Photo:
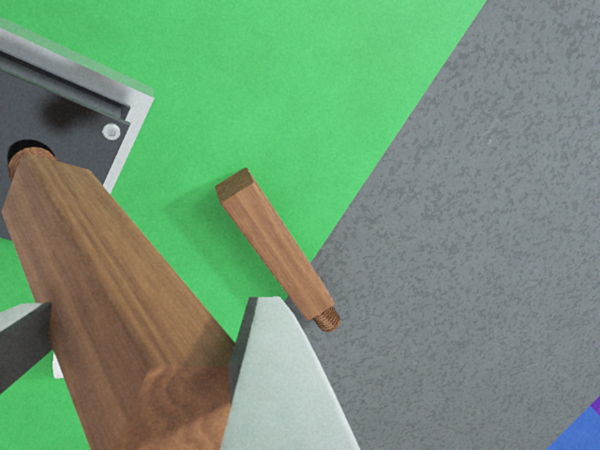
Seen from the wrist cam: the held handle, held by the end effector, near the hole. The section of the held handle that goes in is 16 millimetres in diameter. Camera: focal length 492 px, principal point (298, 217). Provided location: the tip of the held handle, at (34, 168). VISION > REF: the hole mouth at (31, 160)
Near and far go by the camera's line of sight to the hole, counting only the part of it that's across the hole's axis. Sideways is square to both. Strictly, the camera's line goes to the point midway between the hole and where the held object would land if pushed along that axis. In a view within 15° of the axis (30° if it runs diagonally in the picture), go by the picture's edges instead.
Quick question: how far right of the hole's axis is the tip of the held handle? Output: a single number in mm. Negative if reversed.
1.9
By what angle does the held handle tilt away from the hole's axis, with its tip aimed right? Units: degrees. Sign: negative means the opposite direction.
-15
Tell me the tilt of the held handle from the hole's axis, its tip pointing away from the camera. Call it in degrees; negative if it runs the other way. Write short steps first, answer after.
Tip at (34, 168)
50 mm back along its center line: (69, 228)
If it were straight, that would be at (1, 247)
The difference has a component of 32.7 px toward the camera
At about 3.32 px/mm, that's 32.7 / 3.32 = 9.8 mm
Its rear end leans asin(9.8 / 50) = 11° that way, so its tip points away from the camera
So: 11
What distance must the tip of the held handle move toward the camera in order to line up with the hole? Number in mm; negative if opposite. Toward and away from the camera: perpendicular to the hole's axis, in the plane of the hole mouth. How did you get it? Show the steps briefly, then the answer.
Tip at (34, 168), hole at (31, 160)
Gap along the axis ≈ 28.0 mm
Pushed straight in, it lands at (46, 139)
Its miss has a component of 25.0 px toward the camera
Scale that way ≈ 2.35 px/mm
Offset = 25.0 / 2.35 = 10.6 mm
So: -10.6
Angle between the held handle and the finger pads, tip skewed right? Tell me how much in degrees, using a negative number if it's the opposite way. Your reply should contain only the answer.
-34
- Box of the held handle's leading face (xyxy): [9, 148, 57, 188]
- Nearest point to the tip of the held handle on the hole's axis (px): (17, 192)
